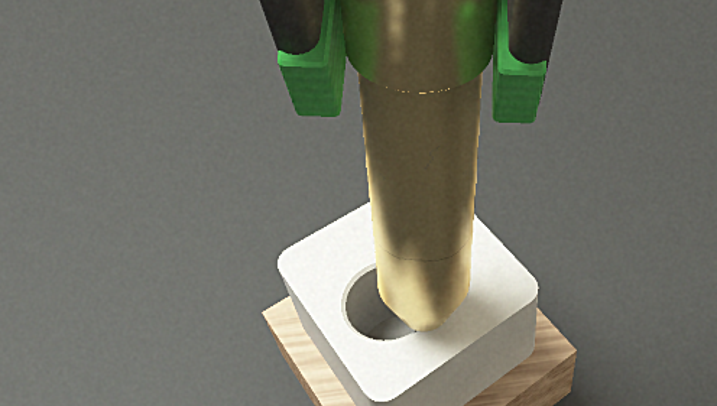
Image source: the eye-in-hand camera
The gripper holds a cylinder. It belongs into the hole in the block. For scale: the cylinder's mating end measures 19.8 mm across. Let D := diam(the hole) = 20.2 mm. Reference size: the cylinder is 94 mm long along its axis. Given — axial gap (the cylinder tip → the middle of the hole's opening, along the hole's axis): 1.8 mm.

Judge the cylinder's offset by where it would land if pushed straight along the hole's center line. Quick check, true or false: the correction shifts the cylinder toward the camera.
False

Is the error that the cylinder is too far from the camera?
No

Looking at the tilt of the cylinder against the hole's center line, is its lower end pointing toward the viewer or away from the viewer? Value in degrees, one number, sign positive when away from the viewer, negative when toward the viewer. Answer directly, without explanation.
-2

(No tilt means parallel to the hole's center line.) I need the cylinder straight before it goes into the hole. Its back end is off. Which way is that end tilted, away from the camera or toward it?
Away from the camera.

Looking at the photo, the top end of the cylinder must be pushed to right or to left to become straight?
left

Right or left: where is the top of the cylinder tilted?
right

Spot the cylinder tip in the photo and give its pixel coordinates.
[424, 310]

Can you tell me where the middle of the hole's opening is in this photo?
[388, 299]

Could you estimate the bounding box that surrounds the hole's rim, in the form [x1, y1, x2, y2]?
[345, 262, 432, 338]

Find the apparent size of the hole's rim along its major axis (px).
89

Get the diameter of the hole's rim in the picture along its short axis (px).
74

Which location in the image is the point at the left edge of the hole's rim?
[345, 308]

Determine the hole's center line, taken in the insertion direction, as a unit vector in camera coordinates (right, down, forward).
[-0.02, 0.66, 0.75]

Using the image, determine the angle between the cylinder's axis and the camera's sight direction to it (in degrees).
32

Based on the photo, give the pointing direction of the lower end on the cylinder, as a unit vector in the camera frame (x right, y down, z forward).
[-0.08, 0.69, 0.72]

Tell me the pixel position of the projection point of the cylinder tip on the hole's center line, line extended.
[387, 295]

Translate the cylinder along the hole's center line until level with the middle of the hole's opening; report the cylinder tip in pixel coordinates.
[425, 314]
